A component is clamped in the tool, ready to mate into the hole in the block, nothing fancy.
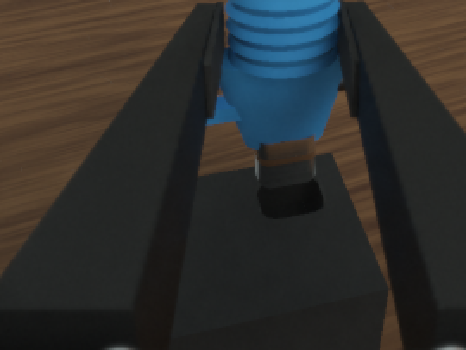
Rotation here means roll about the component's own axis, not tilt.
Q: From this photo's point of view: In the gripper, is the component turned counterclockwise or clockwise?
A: counterclockwise
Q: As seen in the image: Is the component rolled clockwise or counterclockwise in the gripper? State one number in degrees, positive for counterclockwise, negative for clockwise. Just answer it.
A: +13
